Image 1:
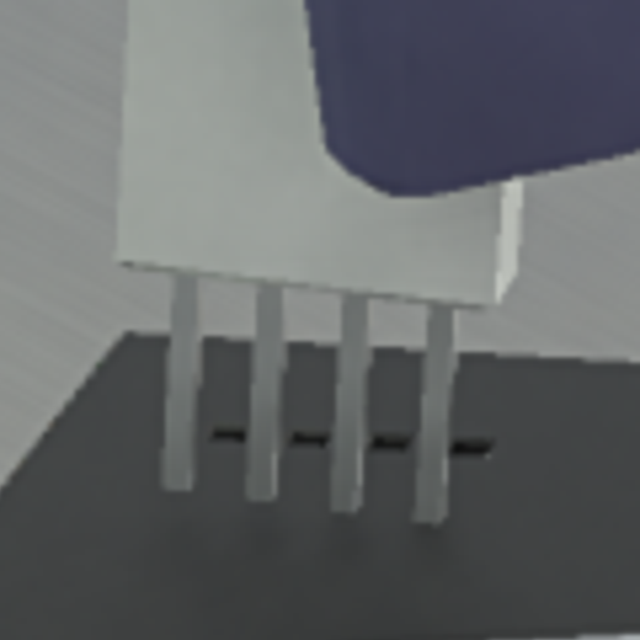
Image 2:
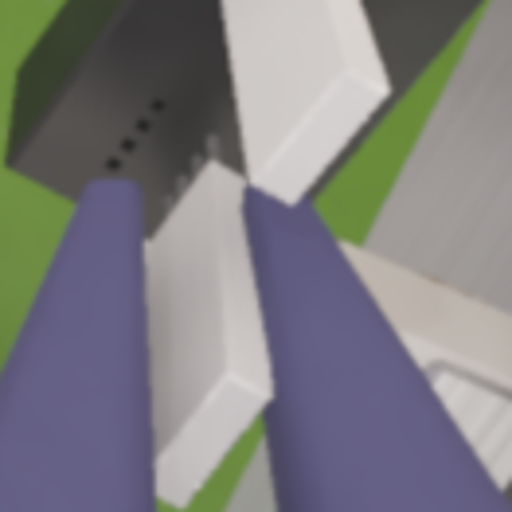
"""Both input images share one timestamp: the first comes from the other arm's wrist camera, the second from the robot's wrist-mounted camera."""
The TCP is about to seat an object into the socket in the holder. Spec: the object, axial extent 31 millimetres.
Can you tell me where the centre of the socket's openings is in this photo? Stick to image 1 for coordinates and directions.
x=348, y=439
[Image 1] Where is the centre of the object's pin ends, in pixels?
x=302, y=502
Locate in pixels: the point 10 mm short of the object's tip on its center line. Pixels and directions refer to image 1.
x=323, y=175
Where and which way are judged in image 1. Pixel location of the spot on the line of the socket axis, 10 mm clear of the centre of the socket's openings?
x=339, y=132
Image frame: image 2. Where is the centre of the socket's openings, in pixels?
x=135, y=136
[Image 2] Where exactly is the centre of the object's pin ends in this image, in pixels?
x=190, y=168
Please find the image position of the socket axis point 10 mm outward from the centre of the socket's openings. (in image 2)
x=137, y=213
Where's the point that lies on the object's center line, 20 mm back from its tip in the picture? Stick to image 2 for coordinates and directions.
x=198, y=322
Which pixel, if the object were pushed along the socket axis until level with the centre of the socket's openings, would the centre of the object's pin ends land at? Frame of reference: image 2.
x=190, y=165
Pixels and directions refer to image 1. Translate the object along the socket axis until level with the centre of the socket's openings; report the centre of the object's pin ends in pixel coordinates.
x=303, y=517
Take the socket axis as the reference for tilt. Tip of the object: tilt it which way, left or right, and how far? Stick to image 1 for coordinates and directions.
5.0° to the right
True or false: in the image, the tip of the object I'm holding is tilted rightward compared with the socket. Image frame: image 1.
False
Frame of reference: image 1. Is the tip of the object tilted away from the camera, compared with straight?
No
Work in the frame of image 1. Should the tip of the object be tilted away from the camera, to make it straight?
Yes
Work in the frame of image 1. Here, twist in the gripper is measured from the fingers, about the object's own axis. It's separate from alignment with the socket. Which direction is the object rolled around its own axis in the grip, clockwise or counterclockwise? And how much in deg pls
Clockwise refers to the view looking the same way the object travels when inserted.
31.5° clockwise
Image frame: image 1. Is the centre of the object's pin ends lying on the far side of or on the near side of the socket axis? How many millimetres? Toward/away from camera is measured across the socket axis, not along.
6 mm to the near side
